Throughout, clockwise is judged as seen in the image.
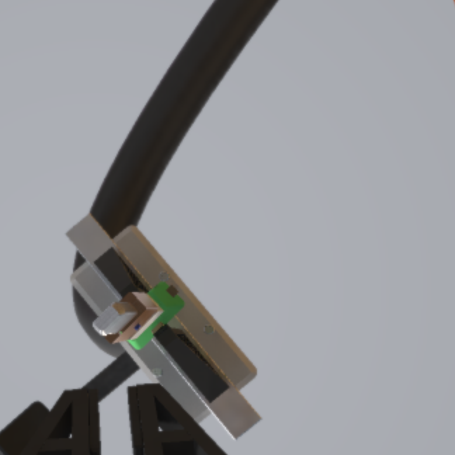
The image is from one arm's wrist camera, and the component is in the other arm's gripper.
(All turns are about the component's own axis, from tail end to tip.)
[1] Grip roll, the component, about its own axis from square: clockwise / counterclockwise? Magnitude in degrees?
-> Counterclockwise, 4°
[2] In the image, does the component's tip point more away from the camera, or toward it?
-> Toward
